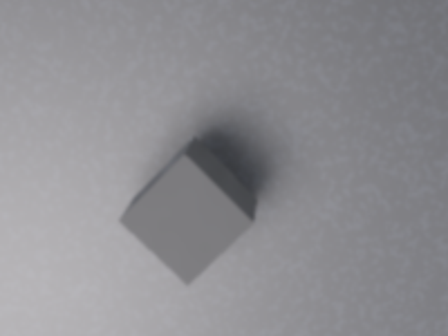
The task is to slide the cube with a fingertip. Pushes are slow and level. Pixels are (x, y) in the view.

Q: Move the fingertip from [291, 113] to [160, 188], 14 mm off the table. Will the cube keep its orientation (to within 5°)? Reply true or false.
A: false

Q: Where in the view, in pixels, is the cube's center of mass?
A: [191, 209]

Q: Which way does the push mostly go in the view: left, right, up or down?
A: left
